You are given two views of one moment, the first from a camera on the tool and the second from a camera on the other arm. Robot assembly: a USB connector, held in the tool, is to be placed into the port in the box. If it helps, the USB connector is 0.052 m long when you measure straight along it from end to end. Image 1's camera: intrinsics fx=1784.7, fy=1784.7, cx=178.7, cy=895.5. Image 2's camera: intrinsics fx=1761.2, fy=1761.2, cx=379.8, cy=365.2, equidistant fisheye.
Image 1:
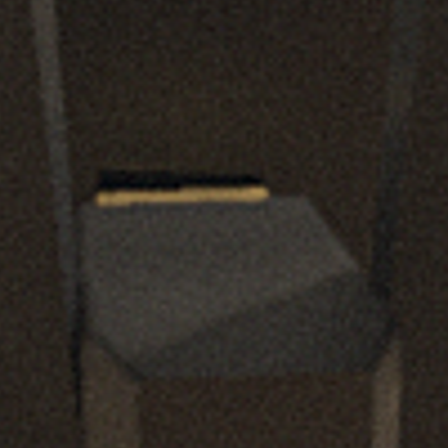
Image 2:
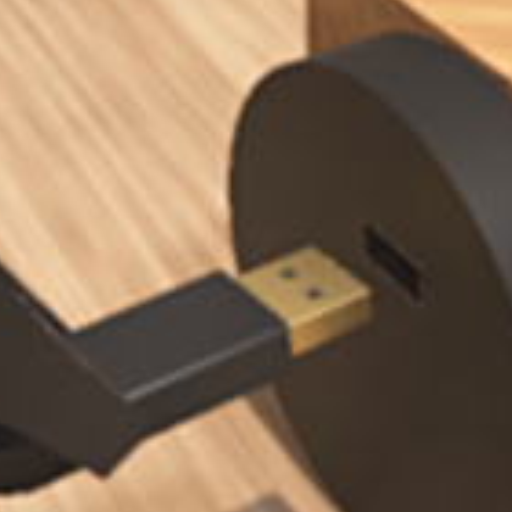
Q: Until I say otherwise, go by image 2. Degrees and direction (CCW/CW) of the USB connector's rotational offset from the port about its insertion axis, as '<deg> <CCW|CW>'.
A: 4 CCW

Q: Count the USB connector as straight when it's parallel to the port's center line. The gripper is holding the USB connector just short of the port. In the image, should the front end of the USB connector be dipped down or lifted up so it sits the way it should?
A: down

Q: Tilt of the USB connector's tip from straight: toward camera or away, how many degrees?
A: Away, 2°

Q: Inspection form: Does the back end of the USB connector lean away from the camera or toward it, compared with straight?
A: The back end leans 2° toward the camera.
